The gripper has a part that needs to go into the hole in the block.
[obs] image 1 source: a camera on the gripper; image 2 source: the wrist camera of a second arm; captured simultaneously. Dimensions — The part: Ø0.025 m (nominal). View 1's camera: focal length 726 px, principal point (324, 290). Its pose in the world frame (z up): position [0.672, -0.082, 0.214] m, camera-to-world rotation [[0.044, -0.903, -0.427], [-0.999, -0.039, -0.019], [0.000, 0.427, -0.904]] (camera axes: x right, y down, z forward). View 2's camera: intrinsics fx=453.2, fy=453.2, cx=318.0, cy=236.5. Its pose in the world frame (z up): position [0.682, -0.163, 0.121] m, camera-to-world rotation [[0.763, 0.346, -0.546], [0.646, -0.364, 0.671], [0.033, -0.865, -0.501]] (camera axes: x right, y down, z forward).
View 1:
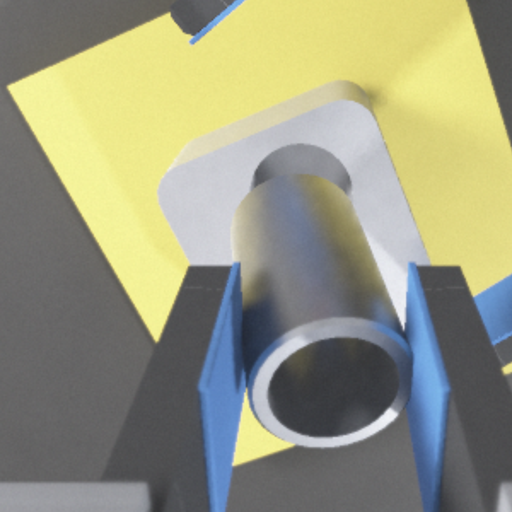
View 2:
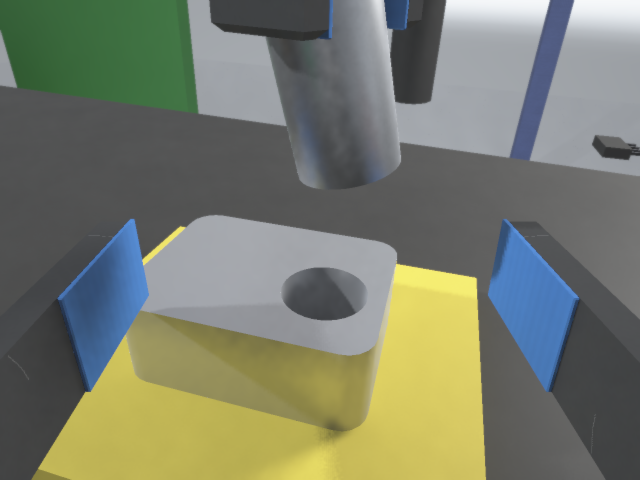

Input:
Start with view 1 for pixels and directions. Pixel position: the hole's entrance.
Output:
(301, 194)
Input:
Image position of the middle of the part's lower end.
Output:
(294, 232)
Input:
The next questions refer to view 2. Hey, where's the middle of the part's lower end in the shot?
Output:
(348, 165)
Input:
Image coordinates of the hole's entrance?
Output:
(324, 291)
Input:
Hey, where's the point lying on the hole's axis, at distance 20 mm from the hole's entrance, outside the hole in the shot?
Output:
(327, 232)
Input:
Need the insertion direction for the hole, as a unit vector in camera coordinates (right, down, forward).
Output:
[-0.03, 0.86, 0.50]
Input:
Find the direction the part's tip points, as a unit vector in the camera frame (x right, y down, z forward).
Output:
[0.19, 0.84, 0.51]
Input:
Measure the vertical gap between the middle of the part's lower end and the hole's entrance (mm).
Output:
41
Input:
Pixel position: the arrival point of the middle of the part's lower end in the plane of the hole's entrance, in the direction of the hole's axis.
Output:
(339, 298)
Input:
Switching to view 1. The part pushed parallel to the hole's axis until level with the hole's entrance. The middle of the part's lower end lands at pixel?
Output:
(300, 173)
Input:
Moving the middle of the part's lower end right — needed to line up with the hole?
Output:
Yes
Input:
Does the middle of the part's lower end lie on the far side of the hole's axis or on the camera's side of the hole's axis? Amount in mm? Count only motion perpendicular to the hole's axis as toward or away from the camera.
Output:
5 mm to the camera's side
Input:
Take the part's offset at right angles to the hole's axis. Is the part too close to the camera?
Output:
Yes.
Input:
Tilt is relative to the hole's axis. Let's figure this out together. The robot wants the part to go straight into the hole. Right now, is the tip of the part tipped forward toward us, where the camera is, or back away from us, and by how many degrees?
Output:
Forward toward us, 8.6 degrees.
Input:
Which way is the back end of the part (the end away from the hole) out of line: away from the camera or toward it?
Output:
Away from the camera
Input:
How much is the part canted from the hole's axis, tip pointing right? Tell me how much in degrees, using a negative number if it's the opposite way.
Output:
-10.0
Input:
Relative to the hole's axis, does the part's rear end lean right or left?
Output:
Right
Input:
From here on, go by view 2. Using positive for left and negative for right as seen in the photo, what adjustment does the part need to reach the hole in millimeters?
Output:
+4 mm
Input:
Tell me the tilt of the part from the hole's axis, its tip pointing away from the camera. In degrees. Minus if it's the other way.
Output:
2.2
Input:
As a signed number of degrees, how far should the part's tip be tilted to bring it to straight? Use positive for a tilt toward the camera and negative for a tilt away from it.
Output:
+2.2°
